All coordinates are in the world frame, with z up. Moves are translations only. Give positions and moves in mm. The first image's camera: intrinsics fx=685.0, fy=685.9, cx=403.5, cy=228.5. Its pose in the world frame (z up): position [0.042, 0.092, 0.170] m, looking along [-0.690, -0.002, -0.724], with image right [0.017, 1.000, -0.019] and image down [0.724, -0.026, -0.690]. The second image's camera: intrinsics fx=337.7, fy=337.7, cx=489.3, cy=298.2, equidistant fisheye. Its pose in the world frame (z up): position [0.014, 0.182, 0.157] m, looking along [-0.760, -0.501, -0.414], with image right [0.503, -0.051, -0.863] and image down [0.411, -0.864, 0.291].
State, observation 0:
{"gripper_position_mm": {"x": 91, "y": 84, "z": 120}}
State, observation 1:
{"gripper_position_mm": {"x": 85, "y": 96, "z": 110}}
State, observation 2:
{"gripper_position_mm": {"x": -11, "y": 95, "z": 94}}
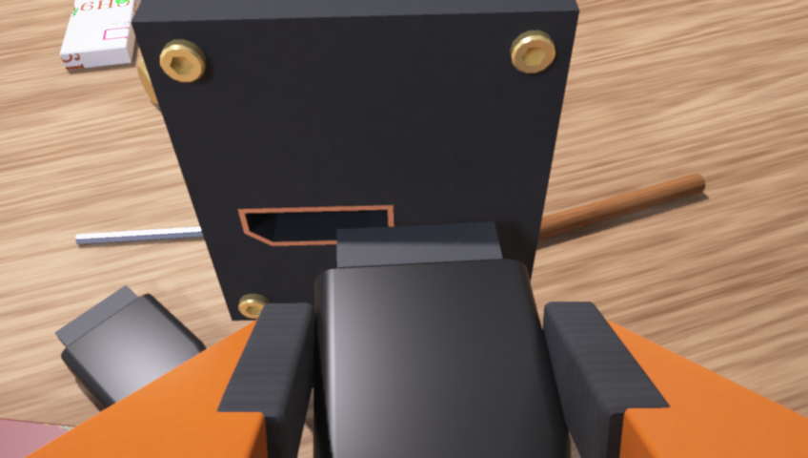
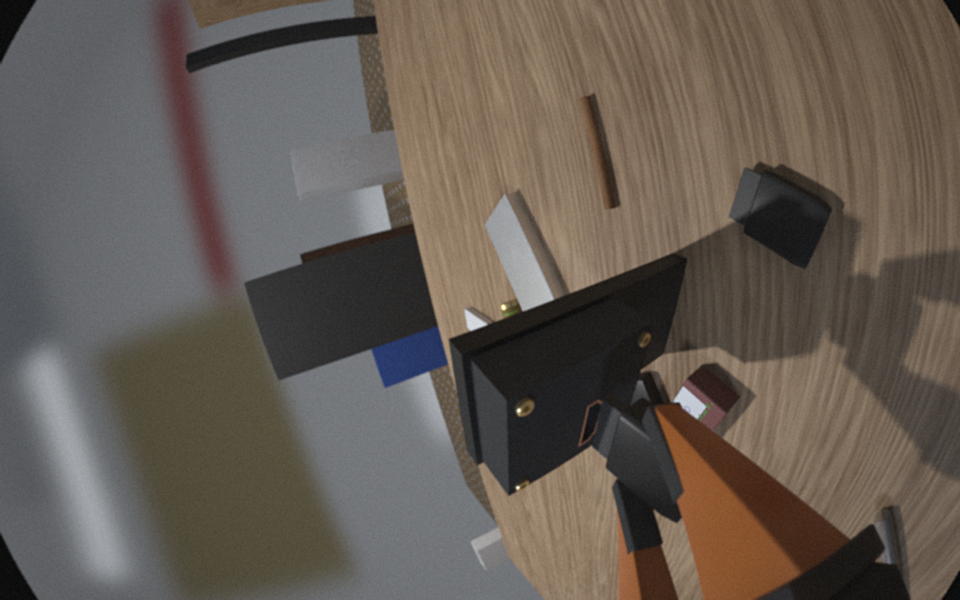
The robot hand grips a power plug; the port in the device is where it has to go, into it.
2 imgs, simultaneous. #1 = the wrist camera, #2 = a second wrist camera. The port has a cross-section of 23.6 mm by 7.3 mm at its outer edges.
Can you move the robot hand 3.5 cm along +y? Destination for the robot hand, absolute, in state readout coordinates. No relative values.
{"x": -11, "y": 130, "z": 94}
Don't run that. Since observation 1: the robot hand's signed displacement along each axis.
{"x": -96, "y": -1, "z": -16}
